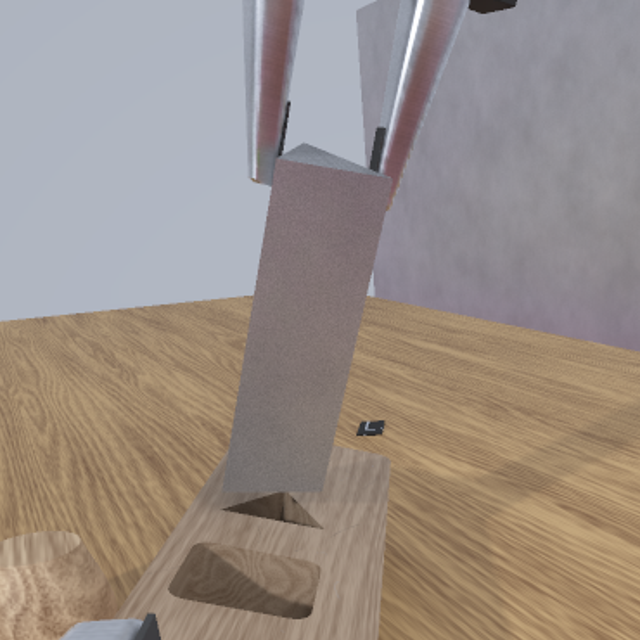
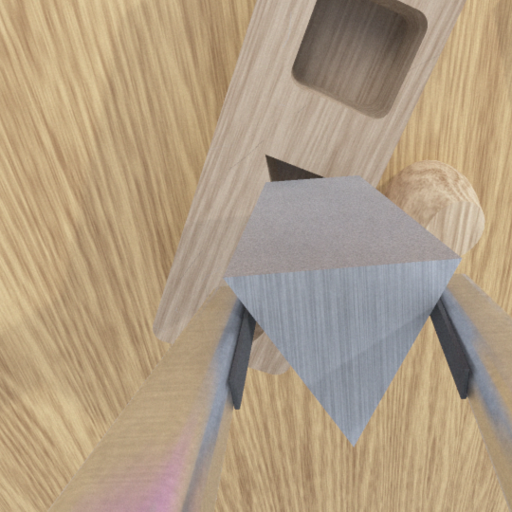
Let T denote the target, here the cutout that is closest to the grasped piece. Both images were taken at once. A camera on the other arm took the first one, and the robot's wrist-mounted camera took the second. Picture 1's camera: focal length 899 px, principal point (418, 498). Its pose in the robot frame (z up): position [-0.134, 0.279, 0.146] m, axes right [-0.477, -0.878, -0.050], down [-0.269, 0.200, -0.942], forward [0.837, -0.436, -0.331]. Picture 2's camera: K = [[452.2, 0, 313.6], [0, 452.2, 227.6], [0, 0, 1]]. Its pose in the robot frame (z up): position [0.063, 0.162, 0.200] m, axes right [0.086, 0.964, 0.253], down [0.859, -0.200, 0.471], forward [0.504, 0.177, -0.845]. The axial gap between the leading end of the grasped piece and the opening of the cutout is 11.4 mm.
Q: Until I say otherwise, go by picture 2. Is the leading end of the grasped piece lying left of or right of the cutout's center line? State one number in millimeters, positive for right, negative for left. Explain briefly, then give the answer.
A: Tip at (314, 205), cutout at (298, 194)
Gap along the axis ≈ 11.4 mm
Pushed straight in, it lands at (313, 194)
Its miss has a component of 15.1 px right
Scale that way ≈ 2.6 px/mm
Offset = 15.1 / 2.6 = 5.8 mm
=> 5.8
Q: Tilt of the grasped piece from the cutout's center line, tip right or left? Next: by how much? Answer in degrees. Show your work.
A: Tip at (314, 205)
50 mm back along its center line: (323, 240)
If it were straight, that would be at (317, 272)
The difference has a component of 5.5 px right
At about 3.88 px/mm, that's 5.5 / 3.88 = 1.4 mm
Its back end leans asin(1.4 / 50) = 2° that way, so its tip points left
=> 2° left
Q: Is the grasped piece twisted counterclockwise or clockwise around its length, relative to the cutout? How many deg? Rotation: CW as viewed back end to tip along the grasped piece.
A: 26° counterclockwise
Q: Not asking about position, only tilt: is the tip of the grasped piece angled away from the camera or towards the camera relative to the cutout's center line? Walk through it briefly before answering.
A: If it were straight, the grasped piece would be seen about 21° from end-on
It's seen about 11° from end-on
Its back end leans 21 - 11 = 10° towards the camera, so its tip points away from the camera
=> Away
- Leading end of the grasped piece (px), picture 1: (265, 476)
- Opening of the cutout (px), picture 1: (277, 509)
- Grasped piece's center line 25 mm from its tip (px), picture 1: (278, 408)
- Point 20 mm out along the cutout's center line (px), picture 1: (286, 453)
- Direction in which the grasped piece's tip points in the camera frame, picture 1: [-0.24, 0.84, 0.48]
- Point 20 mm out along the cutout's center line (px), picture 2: (297, 213)
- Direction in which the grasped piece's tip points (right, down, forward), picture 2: [-0.05, -0.23, 0.97]
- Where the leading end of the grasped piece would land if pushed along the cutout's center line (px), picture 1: (260, 508)
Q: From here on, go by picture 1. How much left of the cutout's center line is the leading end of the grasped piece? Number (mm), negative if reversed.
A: 5.7
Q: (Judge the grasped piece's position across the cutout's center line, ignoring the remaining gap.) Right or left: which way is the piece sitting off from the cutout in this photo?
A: left
